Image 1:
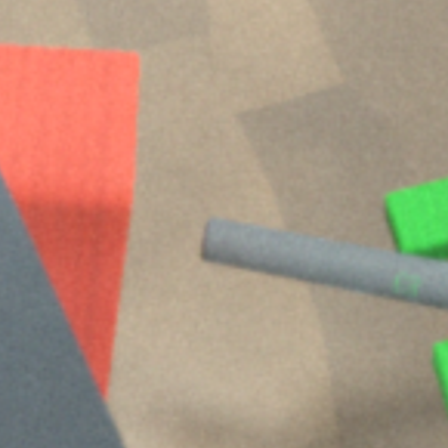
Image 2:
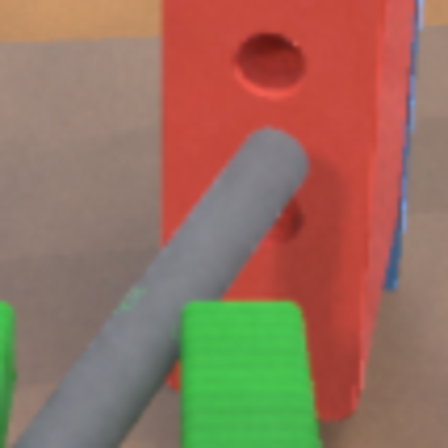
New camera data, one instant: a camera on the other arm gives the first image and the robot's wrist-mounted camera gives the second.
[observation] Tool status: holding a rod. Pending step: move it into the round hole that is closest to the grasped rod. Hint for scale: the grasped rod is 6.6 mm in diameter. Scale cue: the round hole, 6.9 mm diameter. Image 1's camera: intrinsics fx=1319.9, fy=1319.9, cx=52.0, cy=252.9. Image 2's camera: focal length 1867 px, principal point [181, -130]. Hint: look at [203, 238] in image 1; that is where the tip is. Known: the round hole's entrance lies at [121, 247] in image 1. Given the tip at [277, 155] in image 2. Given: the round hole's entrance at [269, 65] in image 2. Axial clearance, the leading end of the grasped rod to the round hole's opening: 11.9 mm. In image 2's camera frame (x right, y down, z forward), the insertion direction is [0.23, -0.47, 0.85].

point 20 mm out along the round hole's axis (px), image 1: [261, 256]
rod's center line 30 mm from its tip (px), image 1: [414, 279]
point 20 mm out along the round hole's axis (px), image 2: [228, 188]
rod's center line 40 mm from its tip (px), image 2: [89, 415]
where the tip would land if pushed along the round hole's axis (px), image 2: [299, 84]
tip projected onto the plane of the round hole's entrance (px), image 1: [121, 233]
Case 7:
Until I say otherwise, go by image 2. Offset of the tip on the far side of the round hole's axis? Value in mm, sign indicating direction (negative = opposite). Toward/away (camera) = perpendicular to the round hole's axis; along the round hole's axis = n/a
1.1
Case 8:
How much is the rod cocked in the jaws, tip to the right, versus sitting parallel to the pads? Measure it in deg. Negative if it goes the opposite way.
24
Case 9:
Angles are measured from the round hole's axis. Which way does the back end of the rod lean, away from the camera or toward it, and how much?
Toward the camera, 2 degrees.
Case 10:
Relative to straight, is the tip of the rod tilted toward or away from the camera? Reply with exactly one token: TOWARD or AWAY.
AWAY
